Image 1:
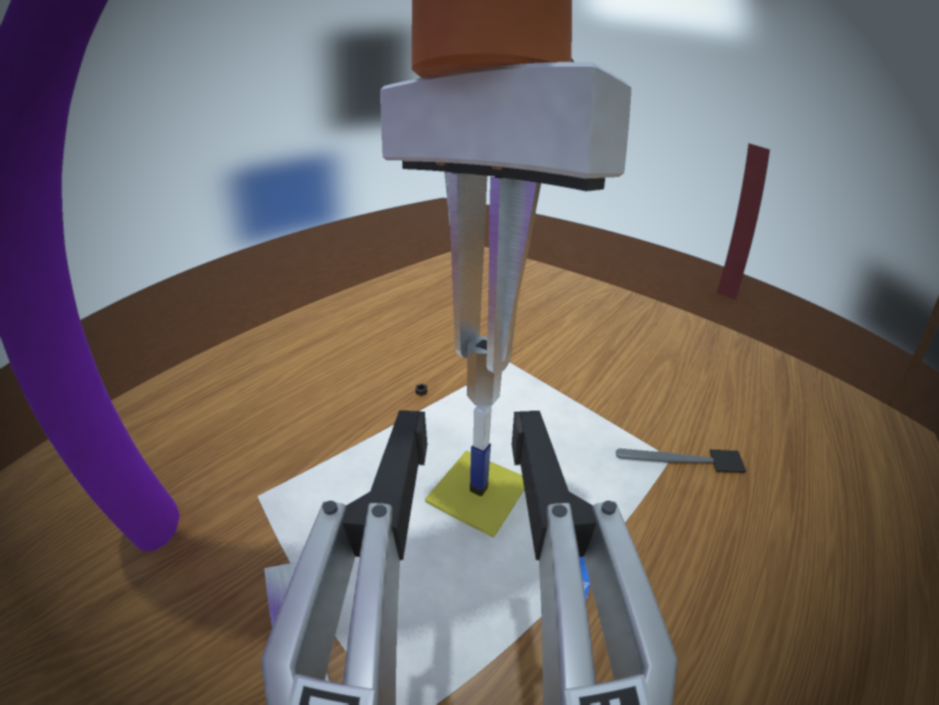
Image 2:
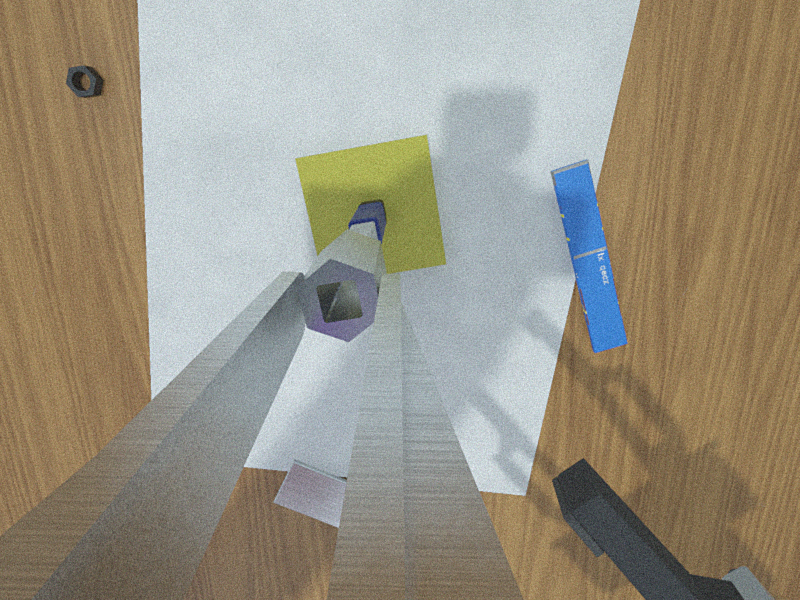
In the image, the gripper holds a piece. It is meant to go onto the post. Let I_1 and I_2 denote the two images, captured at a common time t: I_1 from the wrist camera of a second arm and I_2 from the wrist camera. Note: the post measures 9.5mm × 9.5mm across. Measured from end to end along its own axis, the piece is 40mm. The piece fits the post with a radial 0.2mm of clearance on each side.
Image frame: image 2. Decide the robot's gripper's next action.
It's lined up and straight, so guide it straight on.
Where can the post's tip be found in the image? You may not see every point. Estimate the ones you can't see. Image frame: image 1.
(483, 406)
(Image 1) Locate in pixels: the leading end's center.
(483, 396)
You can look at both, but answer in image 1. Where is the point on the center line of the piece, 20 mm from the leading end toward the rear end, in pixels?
(484, 371)
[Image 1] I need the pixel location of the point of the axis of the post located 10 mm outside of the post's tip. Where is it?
(483, 395)
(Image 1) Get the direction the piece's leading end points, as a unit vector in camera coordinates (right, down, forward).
[-0.02, 0.84, 0.55]
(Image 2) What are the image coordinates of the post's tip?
(356, 256)
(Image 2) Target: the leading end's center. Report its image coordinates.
(354, 262)
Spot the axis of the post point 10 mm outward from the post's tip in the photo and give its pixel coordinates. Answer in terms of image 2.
(354, 263)
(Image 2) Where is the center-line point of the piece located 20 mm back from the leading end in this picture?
(348, 279)
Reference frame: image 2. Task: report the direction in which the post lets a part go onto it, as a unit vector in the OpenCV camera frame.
[0.00, -0.31, 0.95]
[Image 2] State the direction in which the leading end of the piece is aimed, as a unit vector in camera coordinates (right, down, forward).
[0.00, -0.31, 0.95]
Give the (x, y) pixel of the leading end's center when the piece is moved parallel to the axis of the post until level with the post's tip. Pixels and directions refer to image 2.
(356, 256)
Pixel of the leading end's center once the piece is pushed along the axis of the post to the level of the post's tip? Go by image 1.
(482, 406)
